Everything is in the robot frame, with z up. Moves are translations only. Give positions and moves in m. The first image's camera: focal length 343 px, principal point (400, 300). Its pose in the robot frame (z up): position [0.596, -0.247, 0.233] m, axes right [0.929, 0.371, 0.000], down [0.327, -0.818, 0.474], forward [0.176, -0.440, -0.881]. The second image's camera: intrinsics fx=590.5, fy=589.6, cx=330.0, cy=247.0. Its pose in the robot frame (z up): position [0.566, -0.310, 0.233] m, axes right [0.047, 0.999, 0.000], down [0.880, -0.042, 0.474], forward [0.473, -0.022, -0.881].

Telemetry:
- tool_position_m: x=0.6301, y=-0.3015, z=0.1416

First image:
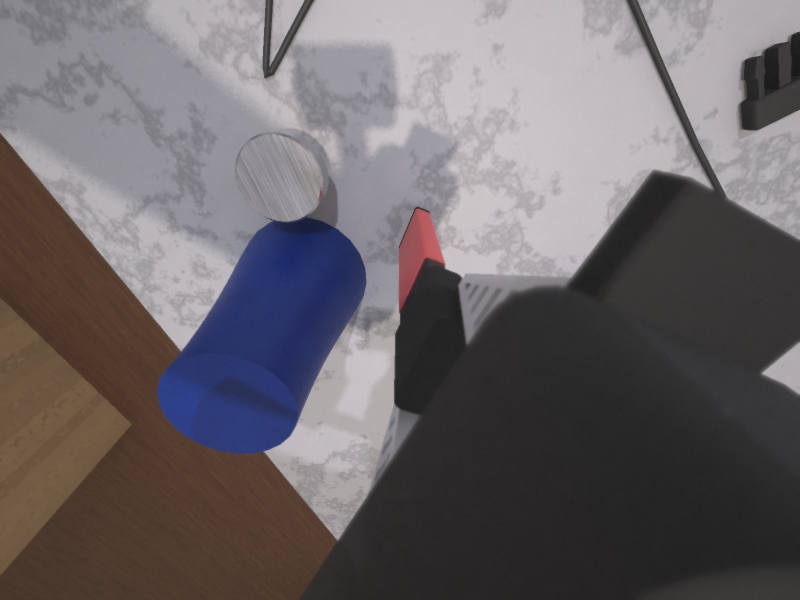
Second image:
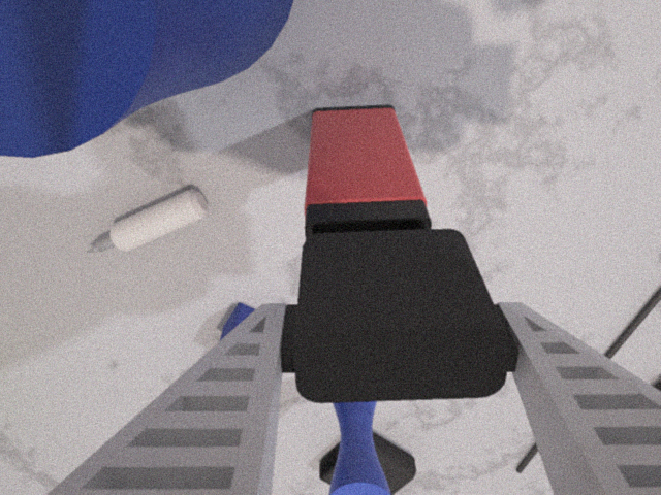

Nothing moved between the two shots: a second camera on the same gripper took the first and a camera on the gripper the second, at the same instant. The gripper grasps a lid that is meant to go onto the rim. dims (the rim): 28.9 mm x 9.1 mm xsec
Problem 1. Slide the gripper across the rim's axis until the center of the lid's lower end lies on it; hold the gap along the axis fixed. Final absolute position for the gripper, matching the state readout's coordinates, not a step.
x=0.6301, y=-0.3042, z=0.1416
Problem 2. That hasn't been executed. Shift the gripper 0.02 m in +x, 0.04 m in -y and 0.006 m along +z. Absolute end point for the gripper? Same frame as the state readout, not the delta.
x=0.6501, y=-0.3415, z=0.1476
